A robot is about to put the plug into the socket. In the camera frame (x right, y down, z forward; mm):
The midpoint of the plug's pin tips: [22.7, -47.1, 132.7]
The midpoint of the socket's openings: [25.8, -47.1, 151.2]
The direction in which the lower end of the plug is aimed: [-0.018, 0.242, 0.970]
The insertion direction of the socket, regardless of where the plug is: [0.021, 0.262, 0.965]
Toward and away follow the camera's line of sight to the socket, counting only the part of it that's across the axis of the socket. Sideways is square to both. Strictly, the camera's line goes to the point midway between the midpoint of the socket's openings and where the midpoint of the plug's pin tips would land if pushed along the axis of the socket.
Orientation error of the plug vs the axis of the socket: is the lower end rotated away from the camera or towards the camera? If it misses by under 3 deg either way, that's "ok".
ok
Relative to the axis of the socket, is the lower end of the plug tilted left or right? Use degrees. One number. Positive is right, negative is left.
-2.5
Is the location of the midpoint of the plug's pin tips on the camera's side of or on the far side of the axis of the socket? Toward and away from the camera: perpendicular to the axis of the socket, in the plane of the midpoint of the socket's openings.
Camera's side
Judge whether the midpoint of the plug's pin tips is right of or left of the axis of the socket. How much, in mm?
Left, 1.5 mm
